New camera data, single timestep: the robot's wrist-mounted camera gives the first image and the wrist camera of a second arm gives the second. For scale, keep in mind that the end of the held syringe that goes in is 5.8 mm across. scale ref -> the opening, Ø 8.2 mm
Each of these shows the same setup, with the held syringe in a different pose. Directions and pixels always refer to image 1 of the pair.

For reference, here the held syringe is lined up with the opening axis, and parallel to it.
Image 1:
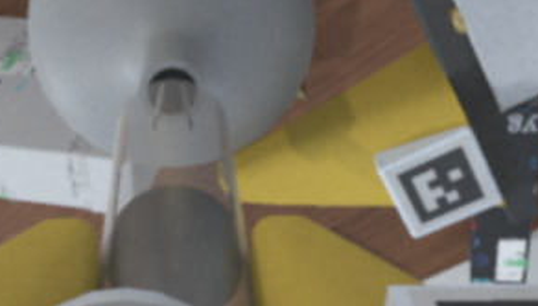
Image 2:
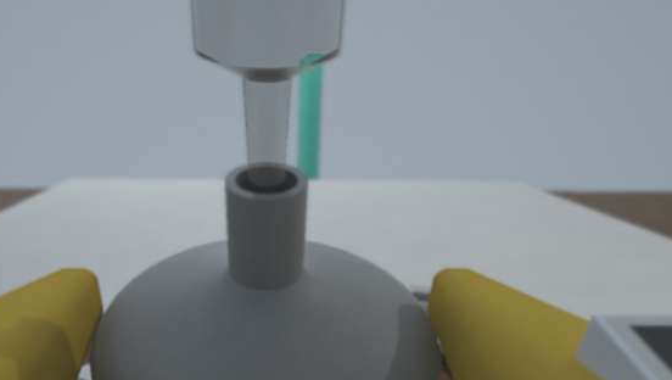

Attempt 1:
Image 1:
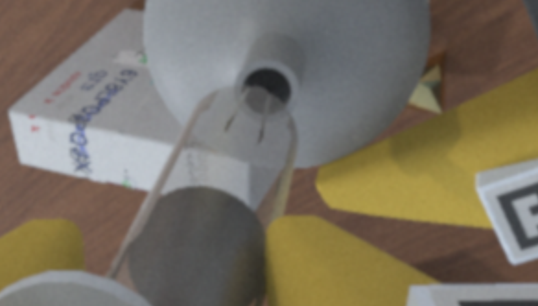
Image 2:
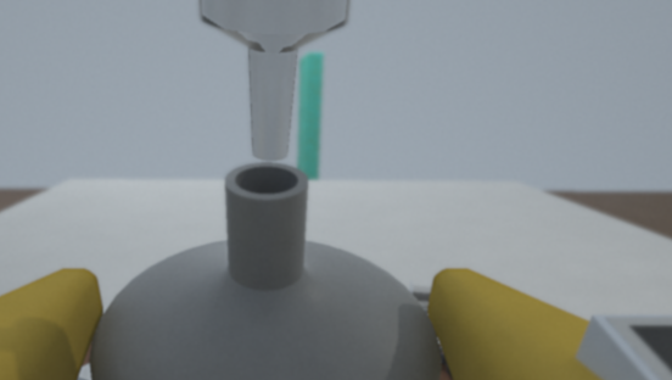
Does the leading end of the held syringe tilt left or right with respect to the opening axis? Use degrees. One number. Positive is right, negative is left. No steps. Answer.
+1
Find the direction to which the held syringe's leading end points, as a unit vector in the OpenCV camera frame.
[0.21, -0.51, 0.83]

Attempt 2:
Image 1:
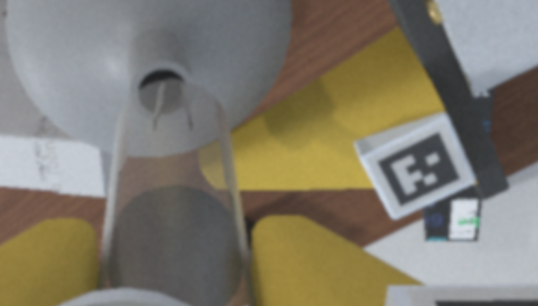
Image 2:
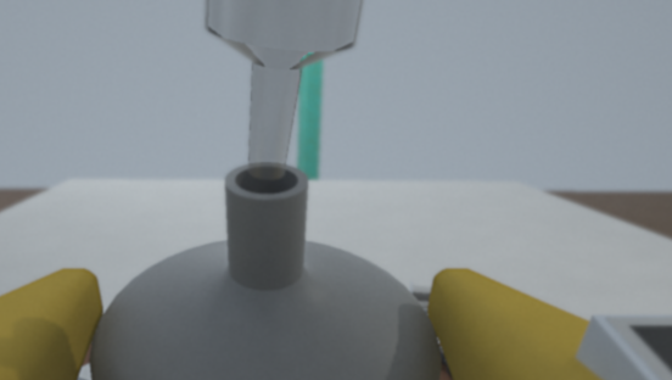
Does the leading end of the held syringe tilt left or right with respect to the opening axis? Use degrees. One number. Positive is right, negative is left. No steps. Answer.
+4
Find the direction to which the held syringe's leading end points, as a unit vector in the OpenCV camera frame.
[-0.01, -0.54, 0.84]

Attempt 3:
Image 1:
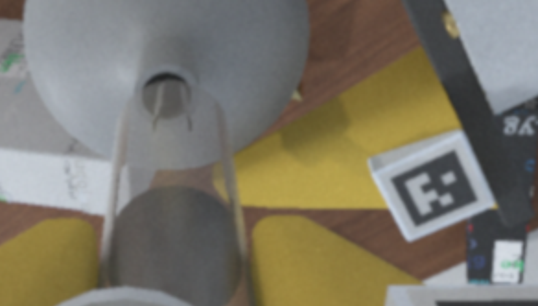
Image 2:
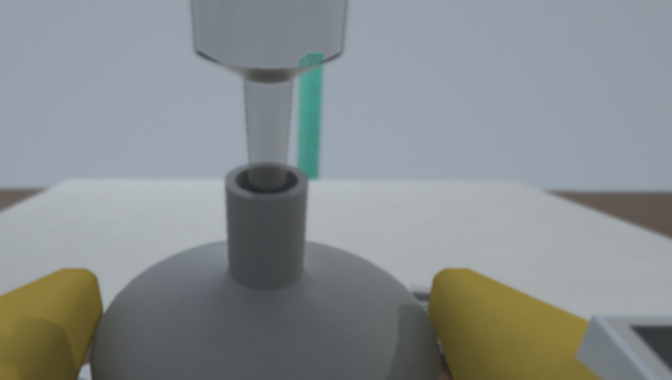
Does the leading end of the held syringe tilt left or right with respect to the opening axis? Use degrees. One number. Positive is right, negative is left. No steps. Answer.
0
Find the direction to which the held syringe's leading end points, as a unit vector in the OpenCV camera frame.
[-0.01, -0.54, 0.84]
